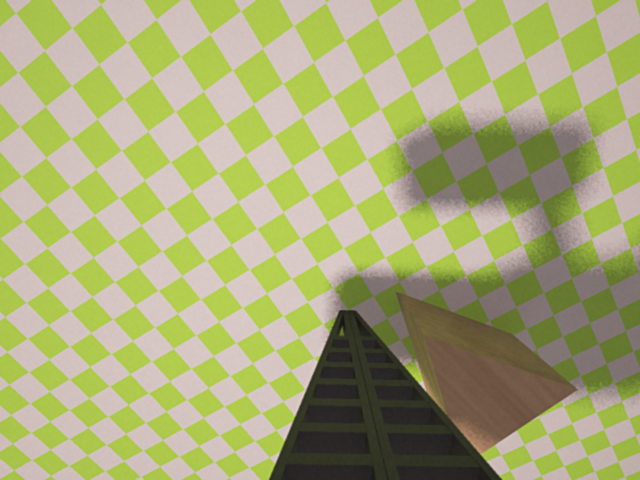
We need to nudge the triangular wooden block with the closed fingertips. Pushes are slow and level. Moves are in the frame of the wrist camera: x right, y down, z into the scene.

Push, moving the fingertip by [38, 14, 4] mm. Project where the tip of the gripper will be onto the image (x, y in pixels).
[431, 345]

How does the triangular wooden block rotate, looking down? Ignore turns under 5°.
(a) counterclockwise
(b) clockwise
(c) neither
b

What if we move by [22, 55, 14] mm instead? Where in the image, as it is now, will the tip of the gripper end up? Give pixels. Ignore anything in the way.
[389, 422]
